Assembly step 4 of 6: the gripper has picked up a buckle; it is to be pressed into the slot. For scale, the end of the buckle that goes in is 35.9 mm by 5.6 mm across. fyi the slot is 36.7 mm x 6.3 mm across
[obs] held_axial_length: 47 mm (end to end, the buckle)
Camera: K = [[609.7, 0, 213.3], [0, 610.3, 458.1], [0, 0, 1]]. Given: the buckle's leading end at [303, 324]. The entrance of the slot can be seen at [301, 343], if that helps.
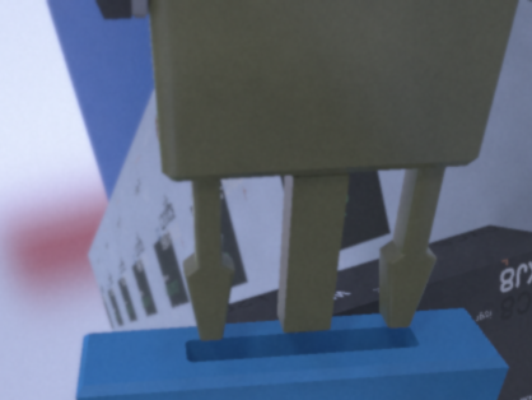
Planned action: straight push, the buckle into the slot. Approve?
Yes. It's lined up and straight, so slide it straight in.

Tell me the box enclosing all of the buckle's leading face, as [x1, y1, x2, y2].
[197, 308, 411, 341]

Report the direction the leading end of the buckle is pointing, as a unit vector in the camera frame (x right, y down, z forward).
[0.02, 0.73, 0.69]

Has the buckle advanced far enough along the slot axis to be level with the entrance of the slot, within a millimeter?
no

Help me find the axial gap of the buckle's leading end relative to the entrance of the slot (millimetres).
3.5 mm

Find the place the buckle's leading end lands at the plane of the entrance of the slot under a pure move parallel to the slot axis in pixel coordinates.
[301, 343]
